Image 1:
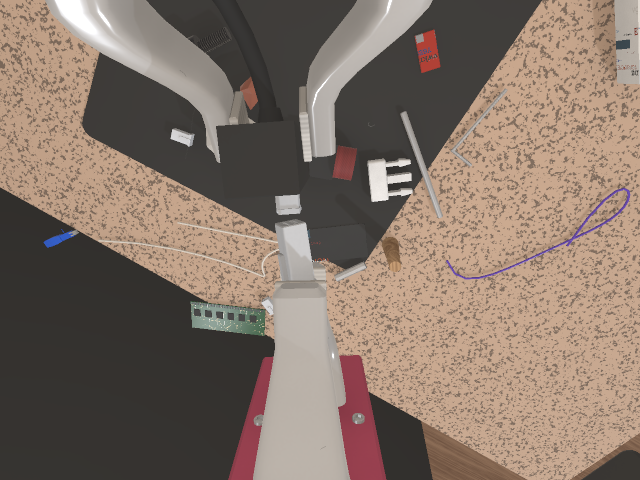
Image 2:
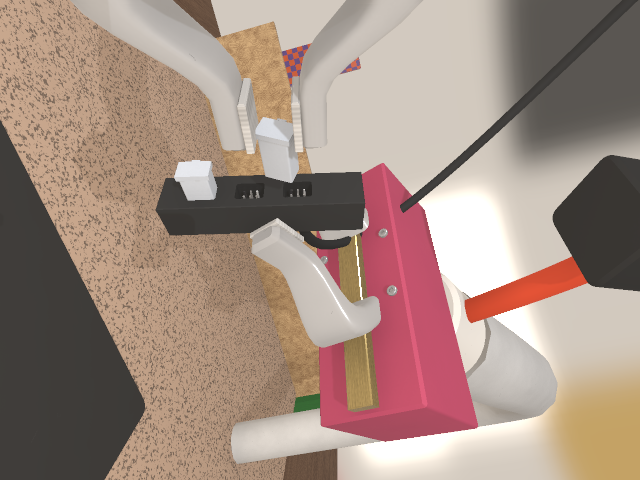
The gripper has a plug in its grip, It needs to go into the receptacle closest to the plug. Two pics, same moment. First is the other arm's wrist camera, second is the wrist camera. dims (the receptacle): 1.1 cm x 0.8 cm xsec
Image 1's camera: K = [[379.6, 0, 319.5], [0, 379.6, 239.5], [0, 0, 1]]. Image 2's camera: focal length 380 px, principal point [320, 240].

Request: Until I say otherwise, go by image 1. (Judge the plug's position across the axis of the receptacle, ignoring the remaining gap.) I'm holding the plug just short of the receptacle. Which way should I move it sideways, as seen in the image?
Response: Left.

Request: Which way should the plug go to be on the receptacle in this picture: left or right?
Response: left

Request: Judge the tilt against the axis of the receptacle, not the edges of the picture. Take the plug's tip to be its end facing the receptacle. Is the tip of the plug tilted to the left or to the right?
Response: The tip is tilted to the left.

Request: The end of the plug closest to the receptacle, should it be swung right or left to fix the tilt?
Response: It should be swung right.

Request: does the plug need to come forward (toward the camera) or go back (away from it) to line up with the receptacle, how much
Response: forward, 4.3 mm

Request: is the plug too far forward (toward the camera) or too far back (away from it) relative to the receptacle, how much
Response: too far back, 4.3 mm

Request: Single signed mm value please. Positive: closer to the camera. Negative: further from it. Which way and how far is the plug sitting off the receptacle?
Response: -4.3
